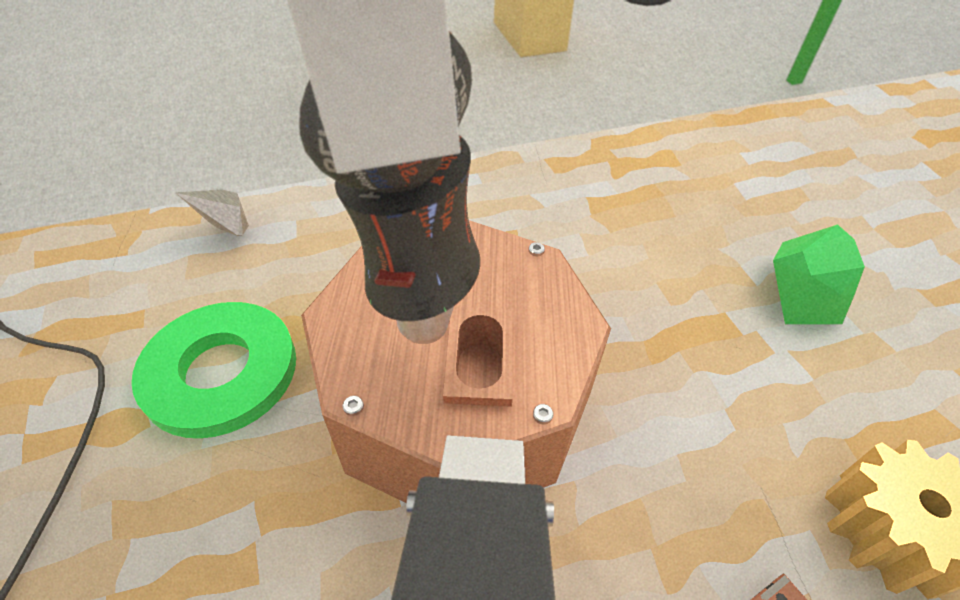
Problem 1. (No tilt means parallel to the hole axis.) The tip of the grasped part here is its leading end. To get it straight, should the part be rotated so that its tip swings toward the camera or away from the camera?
Away from the camera
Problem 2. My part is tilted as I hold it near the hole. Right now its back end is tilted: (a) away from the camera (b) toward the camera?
a
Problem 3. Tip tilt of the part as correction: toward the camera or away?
As correction, the tip should be tilted 5° away from the camera.
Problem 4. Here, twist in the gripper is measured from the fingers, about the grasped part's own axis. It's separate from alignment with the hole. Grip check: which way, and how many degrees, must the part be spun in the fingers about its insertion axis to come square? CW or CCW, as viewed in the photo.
CCW 23°
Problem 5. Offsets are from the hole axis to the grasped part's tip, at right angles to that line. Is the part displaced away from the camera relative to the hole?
No
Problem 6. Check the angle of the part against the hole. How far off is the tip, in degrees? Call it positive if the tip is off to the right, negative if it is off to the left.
+5°
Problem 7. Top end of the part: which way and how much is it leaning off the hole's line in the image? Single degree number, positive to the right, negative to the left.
-5°
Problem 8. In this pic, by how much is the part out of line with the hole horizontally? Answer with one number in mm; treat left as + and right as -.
+14.1 mm
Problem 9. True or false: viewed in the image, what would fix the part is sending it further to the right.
True
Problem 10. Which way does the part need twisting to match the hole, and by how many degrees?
Counterclockwise, 9°
